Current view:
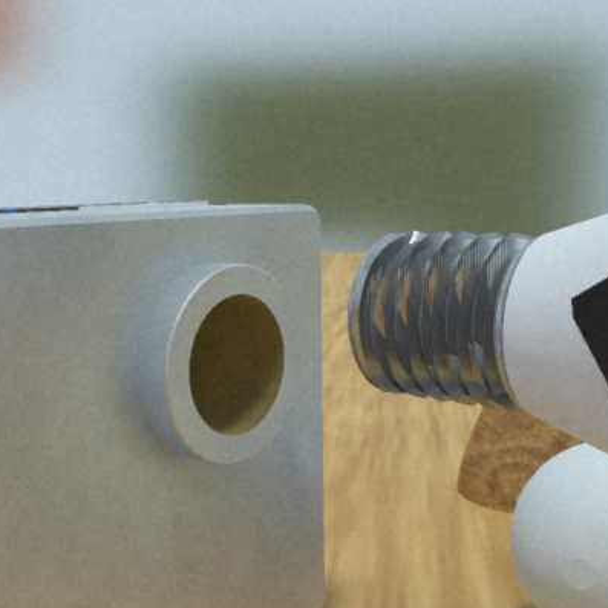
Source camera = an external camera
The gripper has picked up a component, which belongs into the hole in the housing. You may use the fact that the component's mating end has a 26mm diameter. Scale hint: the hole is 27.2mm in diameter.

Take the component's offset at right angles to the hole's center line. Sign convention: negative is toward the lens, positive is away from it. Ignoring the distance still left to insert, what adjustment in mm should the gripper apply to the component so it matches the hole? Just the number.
10.7
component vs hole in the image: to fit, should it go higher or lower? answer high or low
low
